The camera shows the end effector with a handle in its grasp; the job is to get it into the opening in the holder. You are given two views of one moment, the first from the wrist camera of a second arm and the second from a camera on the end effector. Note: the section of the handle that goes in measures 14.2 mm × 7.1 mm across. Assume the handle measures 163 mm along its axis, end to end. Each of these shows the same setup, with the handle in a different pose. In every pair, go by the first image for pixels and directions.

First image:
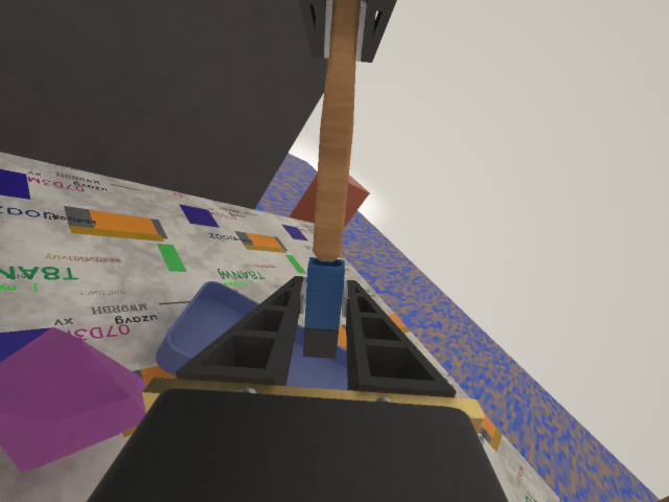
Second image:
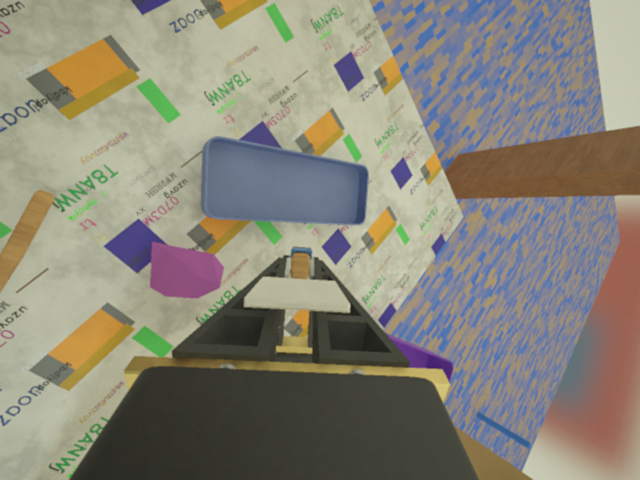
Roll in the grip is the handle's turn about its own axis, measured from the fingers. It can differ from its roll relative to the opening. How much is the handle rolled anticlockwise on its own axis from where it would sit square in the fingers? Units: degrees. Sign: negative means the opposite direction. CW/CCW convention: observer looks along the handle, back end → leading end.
0

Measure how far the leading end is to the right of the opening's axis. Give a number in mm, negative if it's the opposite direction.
0

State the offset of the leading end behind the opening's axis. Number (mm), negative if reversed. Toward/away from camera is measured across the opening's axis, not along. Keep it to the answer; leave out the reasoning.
0

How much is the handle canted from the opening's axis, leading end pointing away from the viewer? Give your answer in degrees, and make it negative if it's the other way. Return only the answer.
0

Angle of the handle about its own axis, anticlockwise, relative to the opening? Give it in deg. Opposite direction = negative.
0
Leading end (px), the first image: [326, 259]

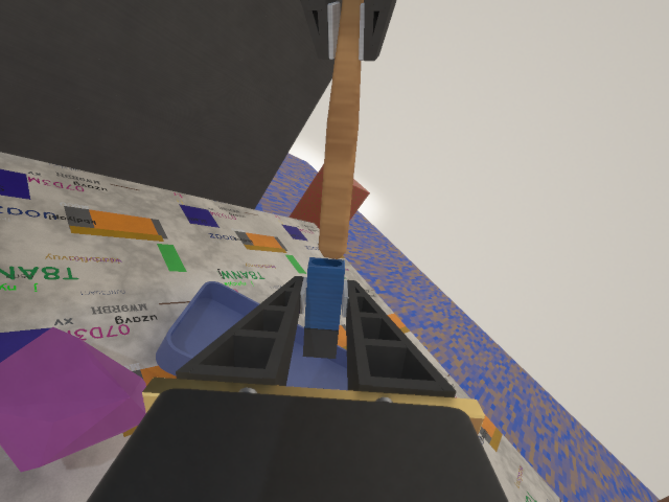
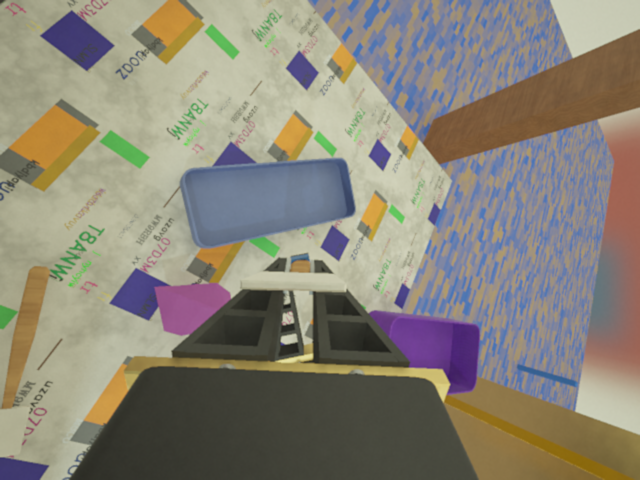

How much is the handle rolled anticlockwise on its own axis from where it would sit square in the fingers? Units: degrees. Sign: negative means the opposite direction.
2

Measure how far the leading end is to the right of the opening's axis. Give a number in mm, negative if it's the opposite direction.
2

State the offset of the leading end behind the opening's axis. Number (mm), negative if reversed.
0

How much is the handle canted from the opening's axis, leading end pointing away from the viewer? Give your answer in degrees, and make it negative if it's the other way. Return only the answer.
-4

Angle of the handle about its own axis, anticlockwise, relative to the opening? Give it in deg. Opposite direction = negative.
-13
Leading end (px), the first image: [331, 257]

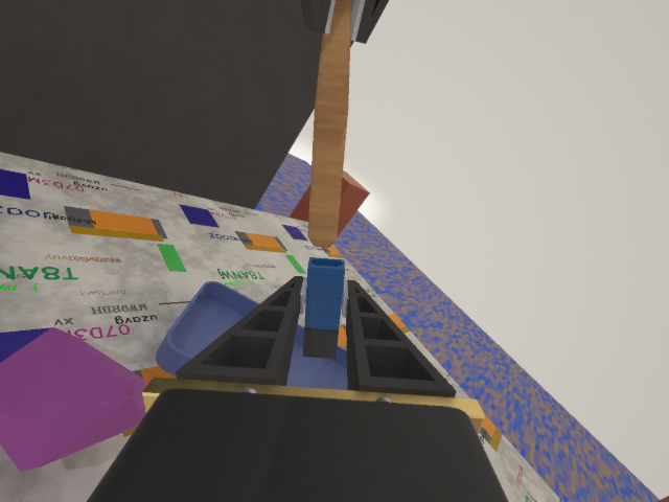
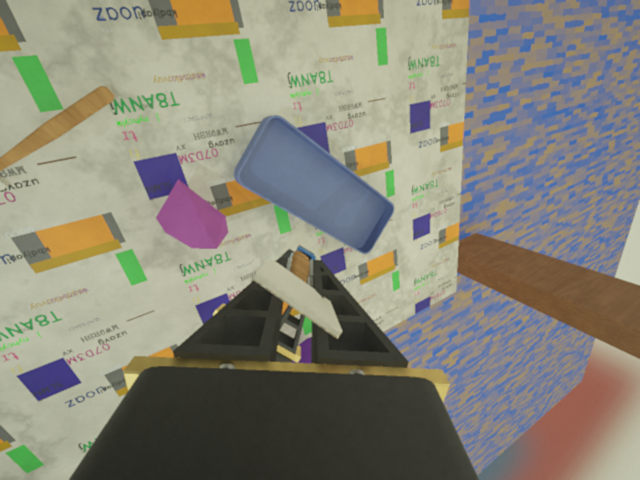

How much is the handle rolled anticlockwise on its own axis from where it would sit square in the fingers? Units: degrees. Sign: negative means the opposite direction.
-32

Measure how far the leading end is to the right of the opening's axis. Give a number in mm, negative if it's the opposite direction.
-3

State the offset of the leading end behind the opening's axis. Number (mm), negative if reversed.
0

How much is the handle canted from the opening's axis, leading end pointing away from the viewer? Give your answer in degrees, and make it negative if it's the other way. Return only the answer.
0

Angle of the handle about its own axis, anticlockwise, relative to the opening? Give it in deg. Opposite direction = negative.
-5
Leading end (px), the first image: [321, 245]
